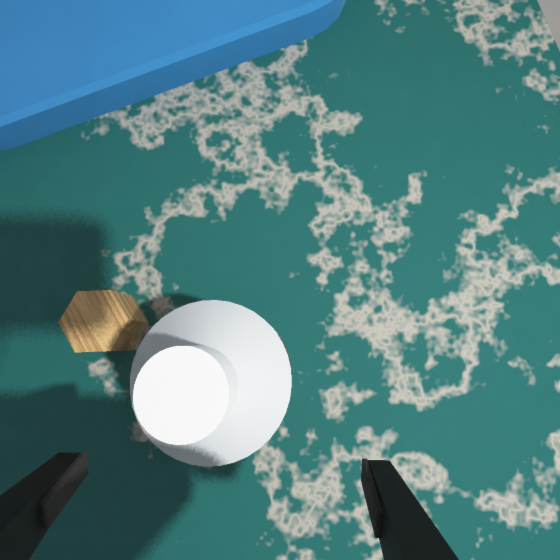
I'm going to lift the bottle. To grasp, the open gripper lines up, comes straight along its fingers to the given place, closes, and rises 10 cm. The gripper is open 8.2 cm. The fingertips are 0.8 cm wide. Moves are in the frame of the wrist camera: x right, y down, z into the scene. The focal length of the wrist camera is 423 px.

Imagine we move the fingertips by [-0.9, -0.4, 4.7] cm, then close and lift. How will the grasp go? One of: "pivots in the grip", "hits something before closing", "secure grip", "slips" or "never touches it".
secure grip

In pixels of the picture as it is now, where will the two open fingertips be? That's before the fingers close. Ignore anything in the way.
[117, 403] and [317, 408]

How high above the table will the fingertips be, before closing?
10.6 cm
